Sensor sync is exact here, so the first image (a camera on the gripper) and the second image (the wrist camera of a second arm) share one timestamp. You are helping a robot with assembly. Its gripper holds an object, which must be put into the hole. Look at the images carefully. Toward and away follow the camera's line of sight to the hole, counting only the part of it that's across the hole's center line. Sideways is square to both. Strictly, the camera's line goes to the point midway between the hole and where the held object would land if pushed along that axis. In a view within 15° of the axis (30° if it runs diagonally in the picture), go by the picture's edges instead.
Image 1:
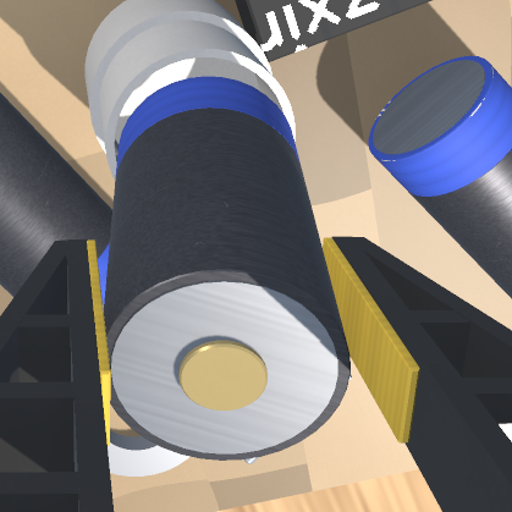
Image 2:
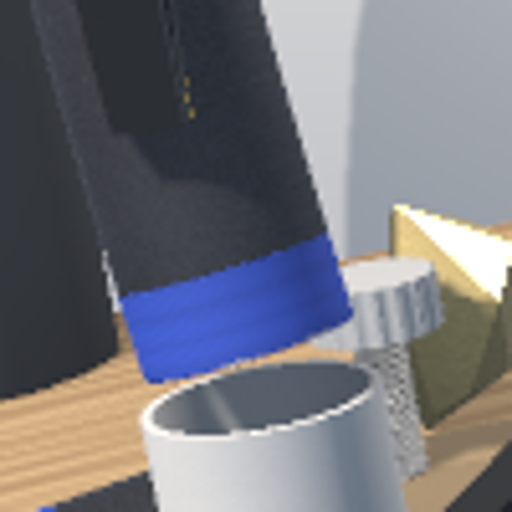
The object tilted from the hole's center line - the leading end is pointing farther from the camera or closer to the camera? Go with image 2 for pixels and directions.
closer

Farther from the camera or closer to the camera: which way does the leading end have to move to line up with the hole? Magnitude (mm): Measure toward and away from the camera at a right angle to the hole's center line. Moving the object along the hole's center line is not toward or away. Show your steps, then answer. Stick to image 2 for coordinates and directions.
Image 2: leading end at (250, 349), hole at (261, 397)
Image 1: leading end at (205, 155), hole at (200, 141)
Let g be the gap along the axis, d the offset away from image 2's camera, and s the offset to the right in image 2
s ≈ -0.3 mm
In image 2 it looks 7.2 mm out along the axis: 0.96 g + 0.27 d = 7.2
In image 1 it looks -0.3 mm across the axis (right is positive): -0.97 d + 0.25 s = -0.3
Solving: g = 7.4 mm, d = 0.2 mm
Answer: closer, 0.2 mm

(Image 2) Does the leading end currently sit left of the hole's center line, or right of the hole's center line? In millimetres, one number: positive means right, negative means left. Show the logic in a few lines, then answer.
Leading end at (250, 349), hole at (261, 397)
Gap along the axis ≈ 7.4 mm
Pushed straight in, it lands at (259, 397)
Its miss has a component of 1.9 px left
Scale that way ≈ 6.64 px/mm
Offset = 1.9 / 6.64 = 0.3 mm
Answer: -0.3
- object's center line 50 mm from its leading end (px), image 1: (218, 321)
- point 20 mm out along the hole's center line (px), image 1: (217, 178)
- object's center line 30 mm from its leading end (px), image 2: (190, 155)
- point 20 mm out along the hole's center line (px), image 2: (237, 267)
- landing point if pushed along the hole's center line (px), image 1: (199, 142)
